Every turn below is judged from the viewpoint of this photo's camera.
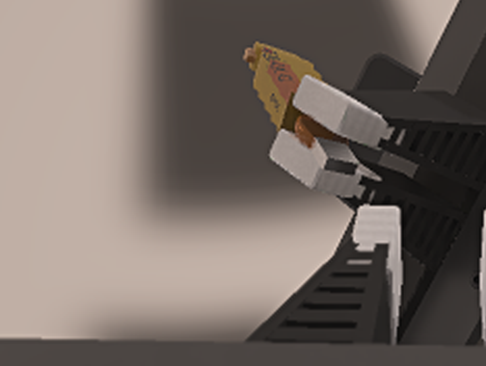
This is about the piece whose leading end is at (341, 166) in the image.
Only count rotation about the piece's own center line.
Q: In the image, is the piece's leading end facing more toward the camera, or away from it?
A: Toward

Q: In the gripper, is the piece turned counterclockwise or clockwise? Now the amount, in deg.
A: 10 degrees counterclockwise
